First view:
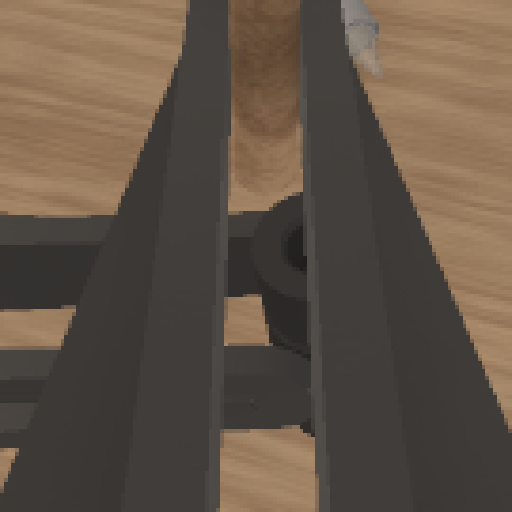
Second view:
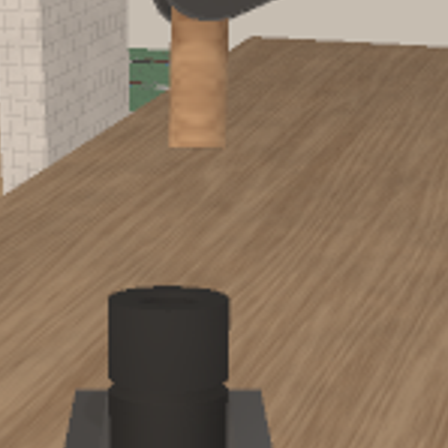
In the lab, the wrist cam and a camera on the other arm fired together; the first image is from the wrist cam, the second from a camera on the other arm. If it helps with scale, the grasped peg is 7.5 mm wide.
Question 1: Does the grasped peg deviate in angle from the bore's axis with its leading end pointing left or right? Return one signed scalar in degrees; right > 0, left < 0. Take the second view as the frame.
-1
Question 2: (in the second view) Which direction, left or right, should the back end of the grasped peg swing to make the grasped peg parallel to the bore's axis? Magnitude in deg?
1° left
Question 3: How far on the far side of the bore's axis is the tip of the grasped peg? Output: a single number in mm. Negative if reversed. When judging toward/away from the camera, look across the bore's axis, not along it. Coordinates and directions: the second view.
-3.7
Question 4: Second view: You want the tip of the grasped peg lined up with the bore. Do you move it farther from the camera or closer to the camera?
farther
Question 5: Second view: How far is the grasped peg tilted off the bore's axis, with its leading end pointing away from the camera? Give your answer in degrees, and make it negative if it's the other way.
-6
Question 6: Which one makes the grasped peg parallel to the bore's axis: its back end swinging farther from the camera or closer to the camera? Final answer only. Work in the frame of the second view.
closer
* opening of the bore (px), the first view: [317, 243]
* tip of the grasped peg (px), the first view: [265, 168]
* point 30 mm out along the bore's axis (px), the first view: [292, 96]
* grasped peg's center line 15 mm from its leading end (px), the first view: [265, 90]
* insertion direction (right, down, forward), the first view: [0.11, 0.70, 0.71]
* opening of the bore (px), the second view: [168, 297]
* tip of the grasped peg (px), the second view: [197, 147]
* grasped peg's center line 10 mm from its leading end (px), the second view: [198, 70]
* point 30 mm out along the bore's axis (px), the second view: [169, 76]
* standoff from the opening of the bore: 20.9 mm
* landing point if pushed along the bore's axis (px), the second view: [195, 303]
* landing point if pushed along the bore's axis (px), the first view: [284, 267]
